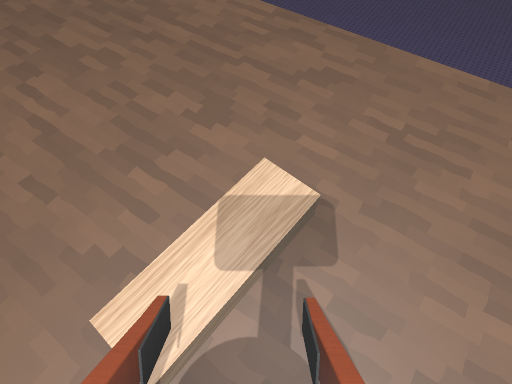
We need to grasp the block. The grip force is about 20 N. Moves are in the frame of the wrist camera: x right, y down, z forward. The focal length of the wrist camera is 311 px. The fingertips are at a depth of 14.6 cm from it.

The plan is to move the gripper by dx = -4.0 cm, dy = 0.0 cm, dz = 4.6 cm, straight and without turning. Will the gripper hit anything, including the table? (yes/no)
yes
